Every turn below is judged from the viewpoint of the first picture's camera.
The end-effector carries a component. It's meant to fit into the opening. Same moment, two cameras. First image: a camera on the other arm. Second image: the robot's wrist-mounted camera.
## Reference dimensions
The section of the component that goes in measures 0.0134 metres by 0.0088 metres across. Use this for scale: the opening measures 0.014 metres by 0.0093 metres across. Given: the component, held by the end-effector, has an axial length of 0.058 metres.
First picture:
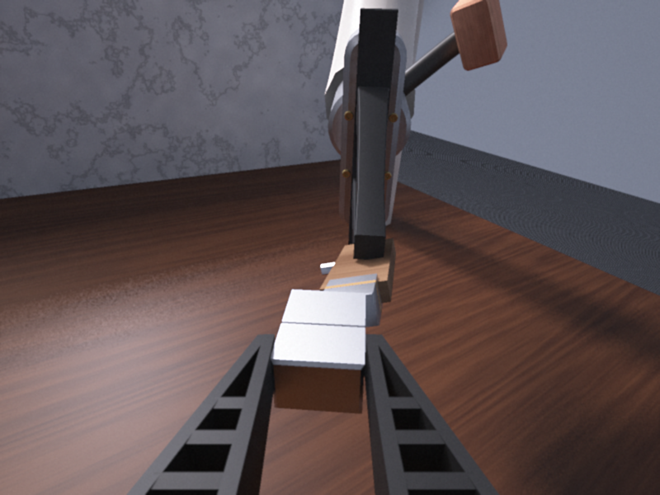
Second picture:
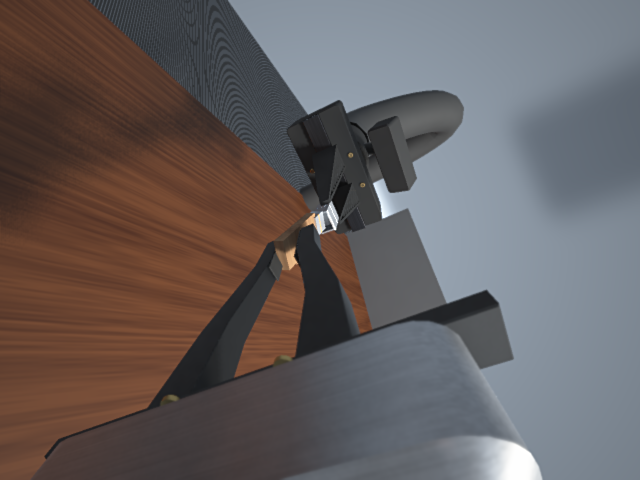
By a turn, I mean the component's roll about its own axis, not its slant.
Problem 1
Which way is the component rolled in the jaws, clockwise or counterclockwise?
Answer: counterclockwise
